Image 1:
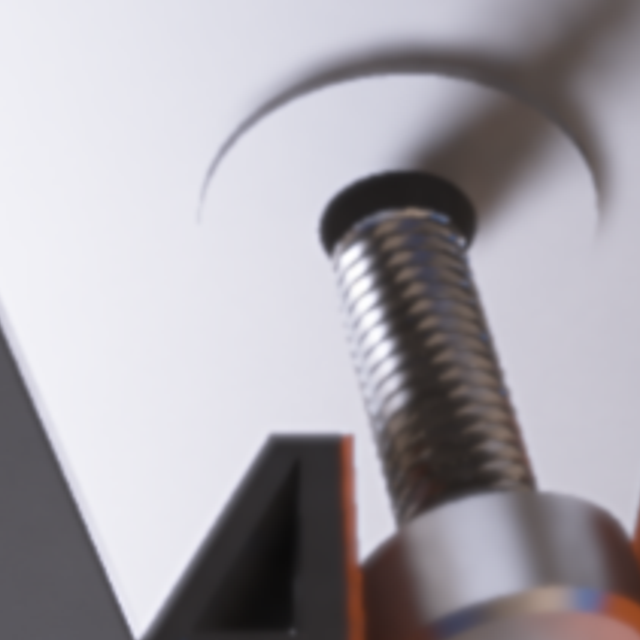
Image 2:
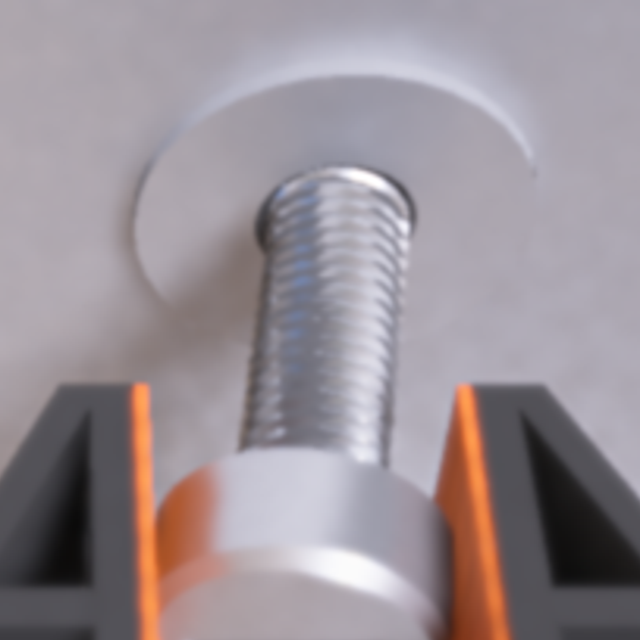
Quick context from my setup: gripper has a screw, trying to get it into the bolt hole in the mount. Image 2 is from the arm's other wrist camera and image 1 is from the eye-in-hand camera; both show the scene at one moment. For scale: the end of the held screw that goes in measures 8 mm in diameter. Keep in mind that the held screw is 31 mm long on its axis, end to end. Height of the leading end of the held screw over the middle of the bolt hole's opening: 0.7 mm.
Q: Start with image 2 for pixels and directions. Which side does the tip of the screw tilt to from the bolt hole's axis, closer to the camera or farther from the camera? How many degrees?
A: 2.3° farther

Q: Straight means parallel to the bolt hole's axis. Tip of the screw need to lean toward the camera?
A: Yes

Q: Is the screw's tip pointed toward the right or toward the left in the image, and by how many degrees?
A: Toward the right, 8.7°

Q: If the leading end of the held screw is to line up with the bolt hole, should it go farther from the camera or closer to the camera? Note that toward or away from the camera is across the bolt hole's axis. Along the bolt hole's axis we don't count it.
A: farther

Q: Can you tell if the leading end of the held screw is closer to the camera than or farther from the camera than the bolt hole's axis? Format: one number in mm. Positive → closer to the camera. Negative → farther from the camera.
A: 1.3
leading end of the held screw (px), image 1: (396, 254)
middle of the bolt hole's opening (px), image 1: (397, 228)
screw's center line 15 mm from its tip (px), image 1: (451, 451)
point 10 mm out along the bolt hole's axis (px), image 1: (405, 356)
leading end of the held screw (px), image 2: (339, 215)
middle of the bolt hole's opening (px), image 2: (335, 223)
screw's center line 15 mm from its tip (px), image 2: (318, 413)
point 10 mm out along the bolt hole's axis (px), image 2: (350, 354)
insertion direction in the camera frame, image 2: [0.00, -0.78, 0.62]
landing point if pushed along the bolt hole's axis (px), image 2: (338, 206)
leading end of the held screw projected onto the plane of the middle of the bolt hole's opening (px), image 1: (395, 245)

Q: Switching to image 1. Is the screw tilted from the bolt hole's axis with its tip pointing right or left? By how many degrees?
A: 8.9° left

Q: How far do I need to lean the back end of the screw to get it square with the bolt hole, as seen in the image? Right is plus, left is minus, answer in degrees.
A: -8.9°

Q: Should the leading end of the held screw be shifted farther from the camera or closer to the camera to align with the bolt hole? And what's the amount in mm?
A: 1.4 mm closer

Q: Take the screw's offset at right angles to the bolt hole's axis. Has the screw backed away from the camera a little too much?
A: Yes
